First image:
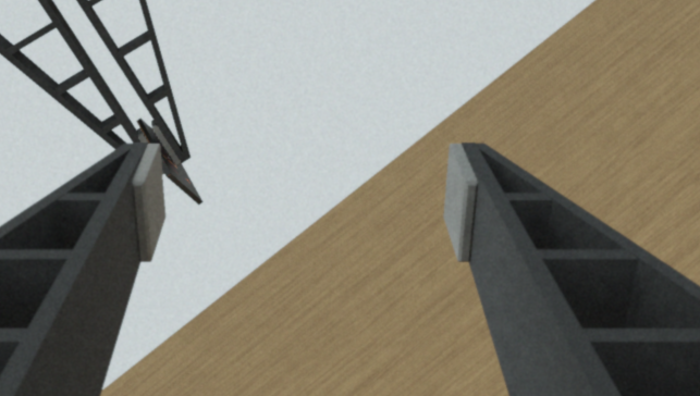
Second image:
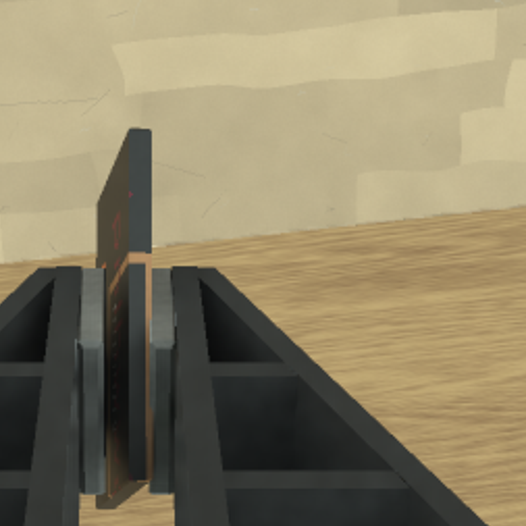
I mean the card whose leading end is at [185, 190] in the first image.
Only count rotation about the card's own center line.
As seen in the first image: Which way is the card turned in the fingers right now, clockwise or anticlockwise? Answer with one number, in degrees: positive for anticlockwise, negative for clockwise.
8.0
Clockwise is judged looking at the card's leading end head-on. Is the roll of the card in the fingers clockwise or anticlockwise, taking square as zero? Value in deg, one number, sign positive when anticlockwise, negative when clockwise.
8.0
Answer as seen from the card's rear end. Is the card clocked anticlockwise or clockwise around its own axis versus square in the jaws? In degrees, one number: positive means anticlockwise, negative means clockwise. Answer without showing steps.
-8.0
